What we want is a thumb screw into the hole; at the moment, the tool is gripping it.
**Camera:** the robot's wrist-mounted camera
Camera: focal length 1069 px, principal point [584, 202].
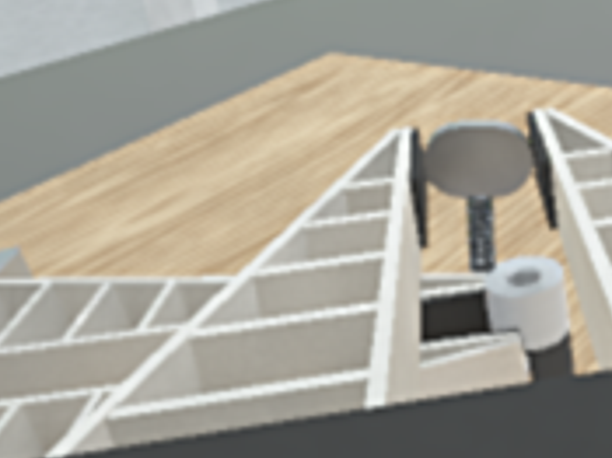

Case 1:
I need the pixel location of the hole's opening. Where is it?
[523, 275]
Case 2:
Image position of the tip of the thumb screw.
[482, 269]
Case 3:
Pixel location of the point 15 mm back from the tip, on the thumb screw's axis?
[479, 190]
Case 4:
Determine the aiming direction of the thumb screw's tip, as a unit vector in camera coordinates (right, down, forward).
[0.00, 0.92, 0.40]
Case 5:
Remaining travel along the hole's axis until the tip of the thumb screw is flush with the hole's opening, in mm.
3.6 mm
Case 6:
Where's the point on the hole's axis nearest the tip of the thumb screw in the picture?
[521, 258]
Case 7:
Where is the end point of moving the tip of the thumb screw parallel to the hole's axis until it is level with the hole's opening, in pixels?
[485, 286]
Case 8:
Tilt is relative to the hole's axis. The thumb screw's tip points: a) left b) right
a
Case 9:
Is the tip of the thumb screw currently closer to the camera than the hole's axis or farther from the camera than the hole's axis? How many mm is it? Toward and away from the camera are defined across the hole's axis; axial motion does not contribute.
1.6 mm closer
